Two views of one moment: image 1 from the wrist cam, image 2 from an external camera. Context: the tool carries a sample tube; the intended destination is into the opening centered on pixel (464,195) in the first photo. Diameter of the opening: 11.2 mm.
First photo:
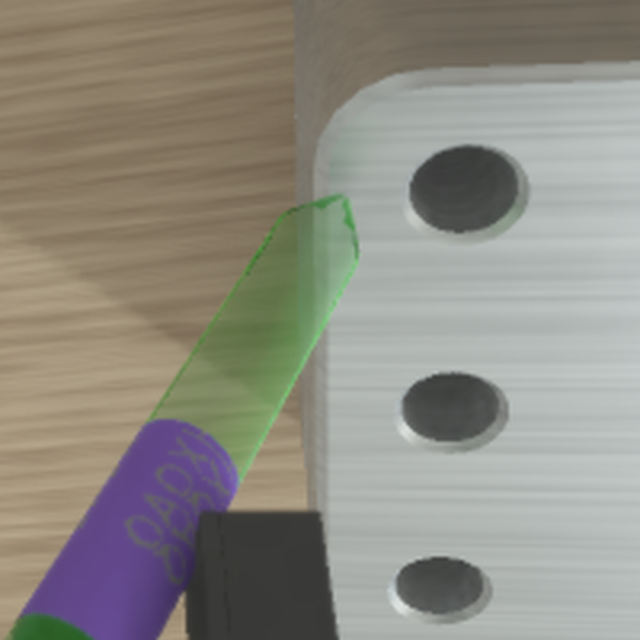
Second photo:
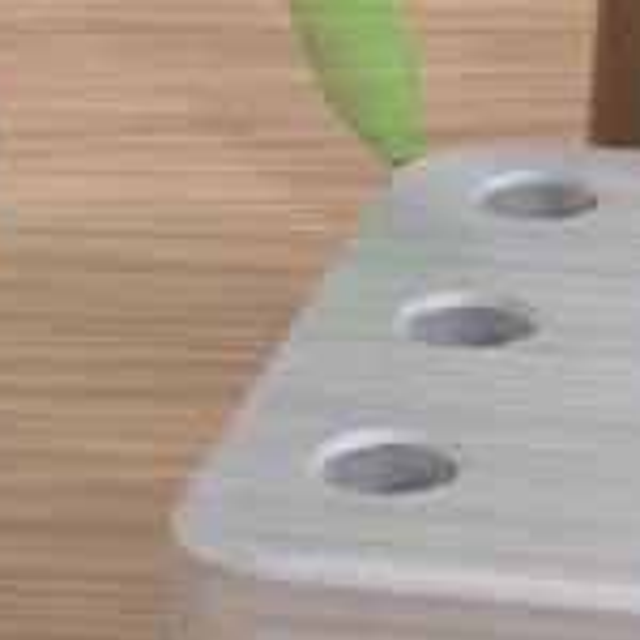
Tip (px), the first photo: [340, 202]
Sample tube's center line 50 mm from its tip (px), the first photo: [133, 552]
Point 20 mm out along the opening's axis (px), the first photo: [502, 323]
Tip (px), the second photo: [402, 162]
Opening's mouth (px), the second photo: [537, 195]
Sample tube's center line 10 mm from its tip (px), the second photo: [363, 64]
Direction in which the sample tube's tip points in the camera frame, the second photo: [0.41, 0.86, 0.32]
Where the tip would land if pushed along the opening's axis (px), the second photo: [401, 183]
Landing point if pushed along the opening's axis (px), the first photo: [338, 190]
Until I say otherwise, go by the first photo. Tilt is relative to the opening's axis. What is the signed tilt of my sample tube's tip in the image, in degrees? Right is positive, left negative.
21°
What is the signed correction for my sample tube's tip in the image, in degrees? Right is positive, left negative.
-21°
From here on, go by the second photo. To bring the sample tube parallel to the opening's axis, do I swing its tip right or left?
Left
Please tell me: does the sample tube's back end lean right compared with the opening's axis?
No
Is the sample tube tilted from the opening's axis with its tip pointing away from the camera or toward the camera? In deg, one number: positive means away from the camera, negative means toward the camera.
-7
